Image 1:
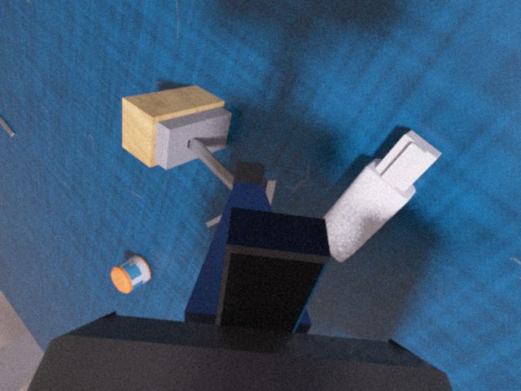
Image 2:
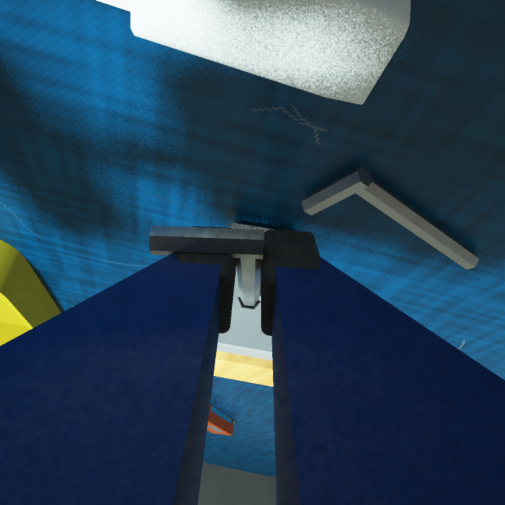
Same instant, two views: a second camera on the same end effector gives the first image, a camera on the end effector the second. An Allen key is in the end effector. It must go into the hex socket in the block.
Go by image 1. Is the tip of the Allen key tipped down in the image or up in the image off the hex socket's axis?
Up
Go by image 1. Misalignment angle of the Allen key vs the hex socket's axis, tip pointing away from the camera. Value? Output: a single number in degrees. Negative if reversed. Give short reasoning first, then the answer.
If it were straight, the Allen key would be seen about 53° from end-on
It's seen about 45° from end-on
Its rear end leans 53 - 45 = 8° toward the camera, so its tip points away from the camera
Answer: 8
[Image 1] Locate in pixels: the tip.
(193, 143)
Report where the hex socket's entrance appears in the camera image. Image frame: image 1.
(192, 143)
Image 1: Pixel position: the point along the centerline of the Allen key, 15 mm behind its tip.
(213, 163)
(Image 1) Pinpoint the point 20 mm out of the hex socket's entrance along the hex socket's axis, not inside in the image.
(228, 166)
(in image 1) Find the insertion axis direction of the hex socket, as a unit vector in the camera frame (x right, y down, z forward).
[-0.77, -0.51, 0.39]
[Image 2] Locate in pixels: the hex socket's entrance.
(249, 298)
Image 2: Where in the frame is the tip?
(249, 297)
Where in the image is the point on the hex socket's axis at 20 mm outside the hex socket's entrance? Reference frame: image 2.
(251, 263)
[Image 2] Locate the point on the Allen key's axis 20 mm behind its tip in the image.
(249, 279)
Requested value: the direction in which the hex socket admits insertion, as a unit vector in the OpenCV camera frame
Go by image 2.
[-0.02, 0.48, 0.88]
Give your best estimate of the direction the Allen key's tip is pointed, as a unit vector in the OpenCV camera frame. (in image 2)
[-0.01, 0.29, 0.96]
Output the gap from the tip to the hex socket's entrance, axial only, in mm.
0.6 mm
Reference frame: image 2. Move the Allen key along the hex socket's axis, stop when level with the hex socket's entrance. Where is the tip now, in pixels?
(249, 298)
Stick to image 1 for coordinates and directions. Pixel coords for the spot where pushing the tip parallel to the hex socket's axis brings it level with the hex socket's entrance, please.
(192, 142)
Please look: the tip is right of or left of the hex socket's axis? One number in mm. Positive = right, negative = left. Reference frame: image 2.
-0.1
